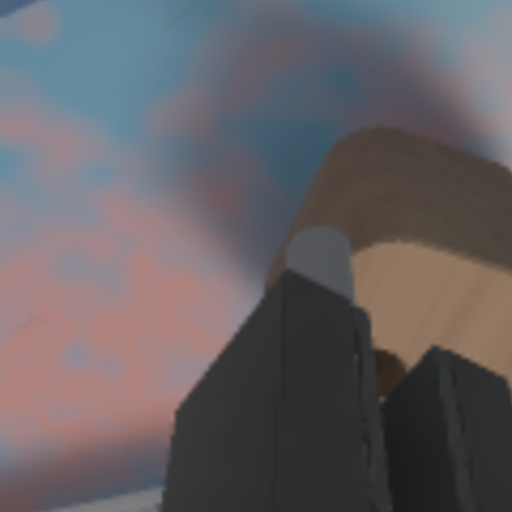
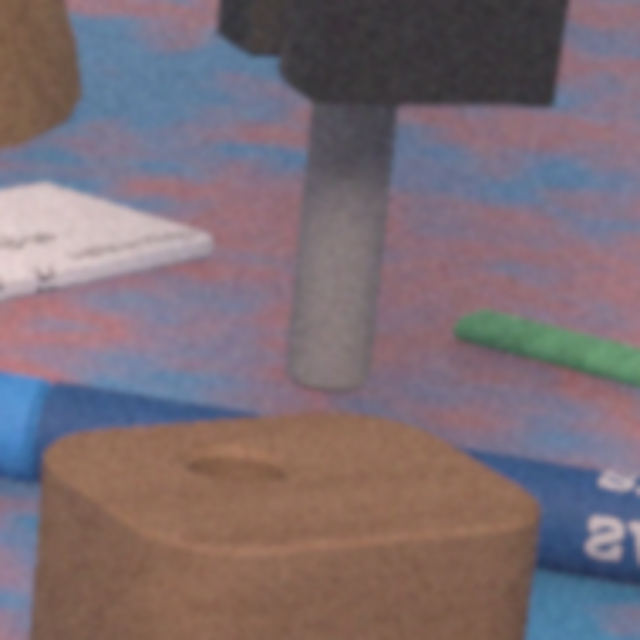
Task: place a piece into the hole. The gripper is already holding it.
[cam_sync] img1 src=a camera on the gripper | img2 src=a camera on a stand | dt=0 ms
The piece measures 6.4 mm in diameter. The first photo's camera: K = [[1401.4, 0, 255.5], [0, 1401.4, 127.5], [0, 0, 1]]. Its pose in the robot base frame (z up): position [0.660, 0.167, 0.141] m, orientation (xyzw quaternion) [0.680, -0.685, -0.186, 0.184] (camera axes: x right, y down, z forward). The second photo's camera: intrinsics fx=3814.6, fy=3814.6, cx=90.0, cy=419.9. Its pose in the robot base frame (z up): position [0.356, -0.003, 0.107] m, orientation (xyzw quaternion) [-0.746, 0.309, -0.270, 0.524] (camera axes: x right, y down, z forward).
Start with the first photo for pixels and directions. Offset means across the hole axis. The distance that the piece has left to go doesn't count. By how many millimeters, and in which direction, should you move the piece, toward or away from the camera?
18.6 mm away from the camera
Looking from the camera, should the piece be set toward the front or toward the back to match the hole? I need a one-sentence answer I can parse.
It should be set toward the back.
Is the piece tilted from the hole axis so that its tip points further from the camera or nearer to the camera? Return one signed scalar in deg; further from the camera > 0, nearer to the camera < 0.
0
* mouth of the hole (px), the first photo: (374, 377)
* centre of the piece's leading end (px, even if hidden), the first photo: (319, 249)
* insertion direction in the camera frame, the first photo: [0.00, -0.51, 0.86]
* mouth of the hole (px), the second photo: (237, 463)
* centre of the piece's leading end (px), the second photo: (326, 381)
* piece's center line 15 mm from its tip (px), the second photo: (346, 188)
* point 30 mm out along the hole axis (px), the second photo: (277, 50)
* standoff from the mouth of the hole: 1.2 mm
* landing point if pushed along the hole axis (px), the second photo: (325, 396)
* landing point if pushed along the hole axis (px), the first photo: (318, 242)
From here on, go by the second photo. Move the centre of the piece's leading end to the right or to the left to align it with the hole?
left
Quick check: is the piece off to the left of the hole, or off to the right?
It's off to the right.
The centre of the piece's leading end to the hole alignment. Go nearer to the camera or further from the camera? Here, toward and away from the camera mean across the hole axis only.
nearer
